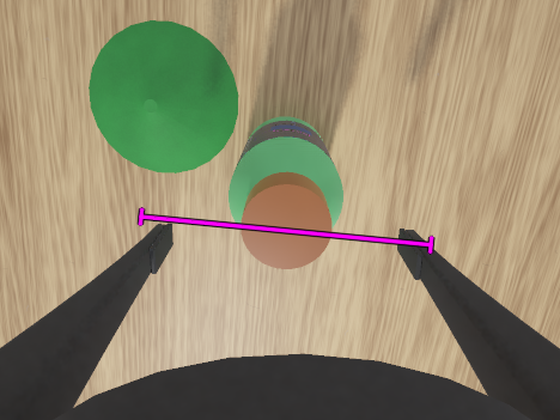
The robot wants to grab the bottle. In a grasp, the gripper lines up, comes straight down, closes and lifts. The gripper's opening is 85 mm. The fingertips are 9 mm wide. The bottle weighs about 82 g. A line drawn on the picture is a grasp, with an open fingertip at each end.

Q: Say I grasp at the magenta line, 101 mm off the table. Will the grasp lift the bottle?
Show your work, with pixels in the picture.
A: Open fingertips: [141, 216] and [430, 244]
Way in: clear.
Between the pads: nothing. They close 6 mm short of it.
Answer: No.
